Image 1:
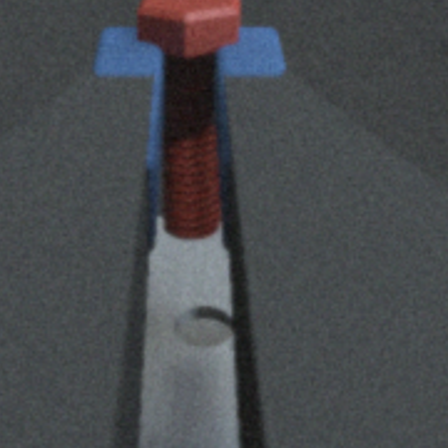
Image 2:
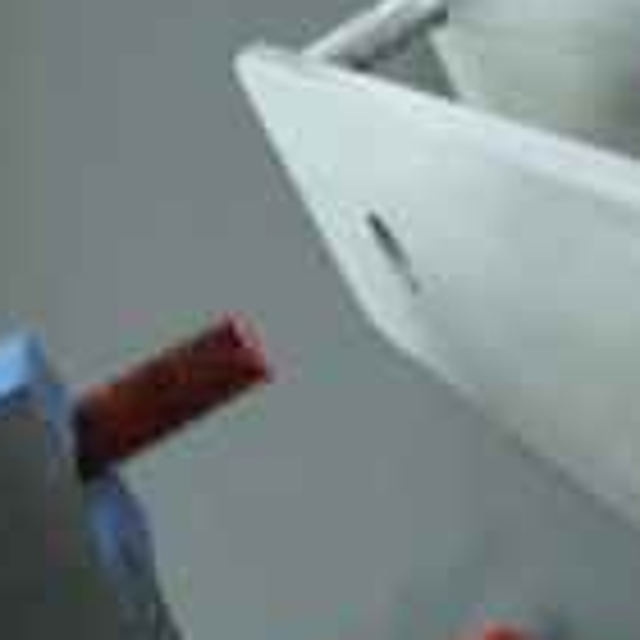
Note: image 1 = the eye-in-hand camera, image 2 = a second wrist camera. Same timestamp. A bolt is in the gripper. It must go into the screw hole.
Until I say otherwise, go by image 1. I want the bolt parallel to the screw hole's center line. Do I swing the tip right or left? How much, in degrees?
0°
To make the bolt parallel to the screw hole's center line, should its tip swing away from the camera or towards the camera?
Away
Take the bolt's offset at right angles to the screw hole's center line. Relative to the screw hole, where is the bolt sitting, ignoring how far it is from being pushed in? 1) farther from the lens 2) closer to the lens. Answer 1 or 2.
1
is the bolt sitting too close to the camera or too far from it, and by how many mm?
too far from the camera, 4 mm
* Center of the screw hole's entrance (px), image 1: (204, 326)
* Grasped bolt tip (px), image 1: (191, 227)
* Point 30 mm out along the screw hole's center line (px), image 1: (204, 141)
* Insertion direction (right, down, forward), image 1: [0.01, 0.88, 0.47]
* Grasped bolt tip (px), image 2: (255, 344)
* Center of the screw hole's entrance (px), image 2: (394, 253)
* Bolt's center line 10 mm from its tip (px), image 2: (159, 398)
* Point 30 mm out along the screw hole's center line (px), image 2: (100, 435)
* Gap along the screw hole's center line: 14 mm
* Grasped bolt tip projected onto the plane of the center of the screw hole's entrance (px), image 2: (388, 261)
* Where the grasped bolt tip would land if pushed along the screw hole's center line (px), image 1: (192, 307)
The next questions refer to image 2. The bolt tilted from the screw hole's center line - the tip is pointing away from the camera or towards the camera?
Towards
